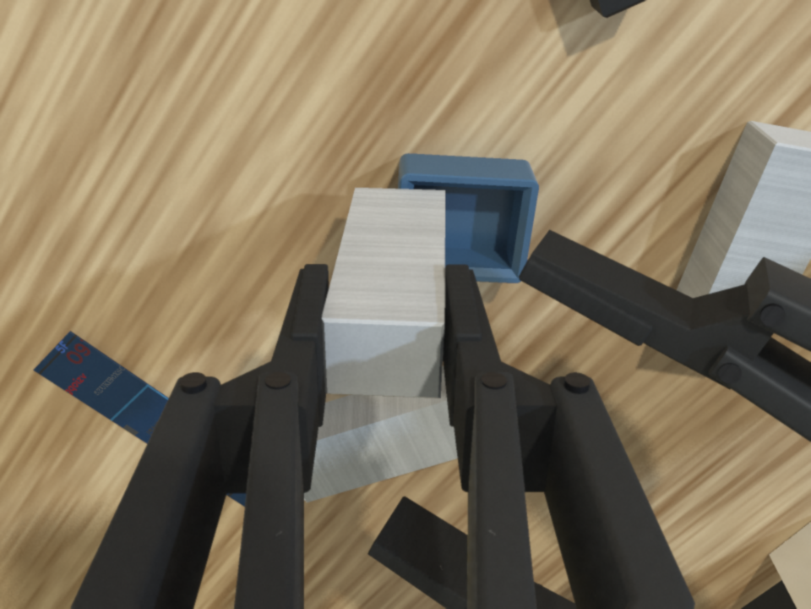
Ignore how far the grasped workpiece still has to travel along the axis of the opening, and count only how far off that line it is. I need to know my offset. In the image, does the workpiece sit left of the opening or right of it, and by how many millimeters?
Left of it, 18.7 mm
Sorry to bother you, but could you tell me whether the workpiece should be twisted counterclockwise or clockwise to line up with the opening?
Clockwise
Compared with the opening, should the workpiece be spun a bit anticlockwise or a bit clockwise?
clockwise
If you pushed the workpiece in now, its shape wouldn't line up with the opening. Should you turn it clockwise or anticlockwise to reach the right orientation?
Turn it clockwise.
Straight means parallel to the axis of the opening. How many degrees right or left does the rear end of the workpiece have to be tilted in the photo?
3.6° right.
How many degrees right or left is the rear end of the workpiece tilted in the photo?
3.6° left.
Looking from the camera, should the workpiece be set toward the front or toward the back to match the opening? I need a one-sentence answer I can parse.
It should be set toward the back.
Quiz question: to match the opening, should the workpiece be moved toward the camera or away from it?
Away from it
